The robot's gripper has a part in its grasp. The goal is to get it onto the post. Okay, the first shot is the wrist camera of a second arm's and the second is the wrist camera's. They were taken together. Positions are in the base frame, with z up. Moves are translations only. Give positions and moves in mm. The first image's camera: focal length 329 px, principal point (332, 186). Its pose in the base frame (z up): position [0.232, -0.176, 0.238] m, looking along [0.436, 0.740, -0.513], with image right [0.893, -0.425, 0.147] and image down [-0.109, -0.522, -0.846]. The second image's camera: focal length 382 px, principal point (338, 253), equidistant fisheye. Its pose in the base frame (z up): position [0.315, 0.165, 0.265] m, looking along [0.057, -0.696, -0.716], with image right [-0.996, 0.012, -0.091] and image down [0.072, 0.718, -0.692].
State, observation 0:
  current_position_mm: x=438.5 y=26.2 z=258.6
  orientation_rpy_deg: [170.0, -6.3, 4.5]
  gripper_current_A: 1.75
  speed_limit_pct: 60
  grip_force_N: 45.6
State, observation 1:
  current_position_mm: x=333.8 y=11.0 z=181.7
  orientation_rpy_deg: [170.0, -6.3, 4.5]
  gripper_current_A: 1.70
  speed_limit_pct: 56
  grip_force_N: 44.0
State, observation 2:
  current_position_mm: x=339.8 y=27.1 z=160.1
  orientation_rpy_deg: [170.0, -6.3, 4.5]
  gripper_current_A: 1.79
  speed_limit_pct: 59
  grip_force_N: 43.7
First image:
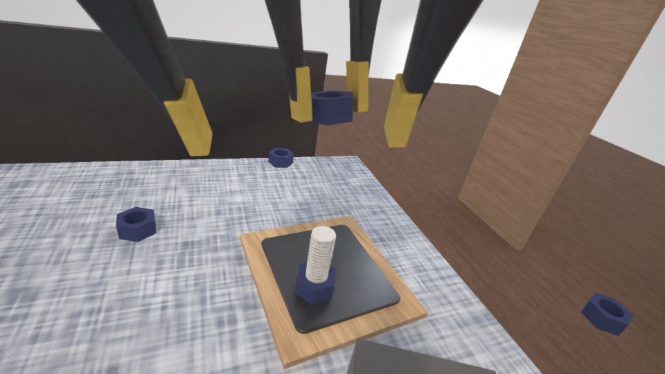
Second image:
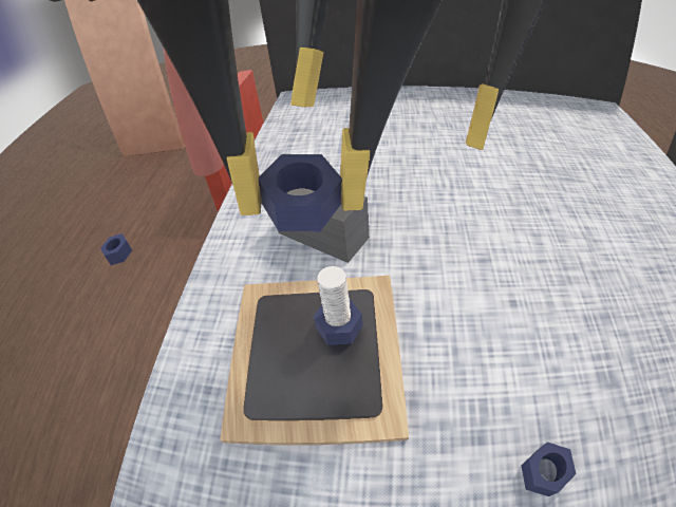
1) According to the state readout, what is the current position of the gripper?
x=339.8 y=27.1 z=160.1
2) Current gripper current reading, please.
1.79 A
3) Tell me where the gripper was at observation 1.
x=333.8 y=11.0 z=181.7
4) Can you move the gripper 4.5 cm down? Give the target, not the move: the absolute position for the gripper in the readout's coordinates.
x=339.8 y=27.1 z=115.1
